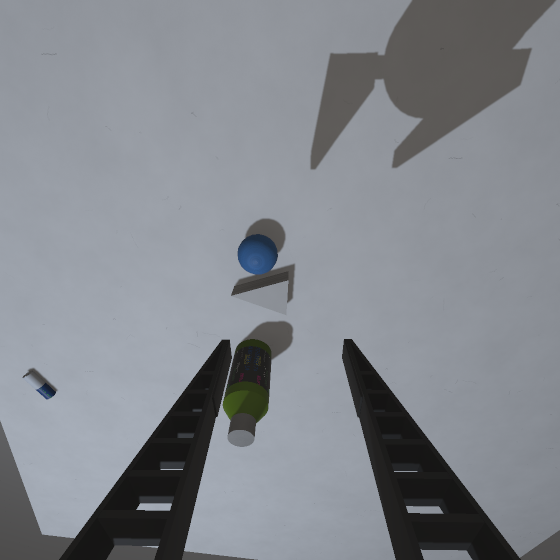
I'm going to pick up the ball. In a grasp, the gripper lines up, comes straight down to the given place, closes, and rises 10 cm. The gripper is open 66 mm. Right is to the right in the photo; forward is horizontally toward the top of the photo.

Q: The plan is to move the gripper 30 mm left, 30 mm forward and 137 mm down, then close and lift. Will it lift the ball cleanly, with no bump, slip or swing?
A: No.
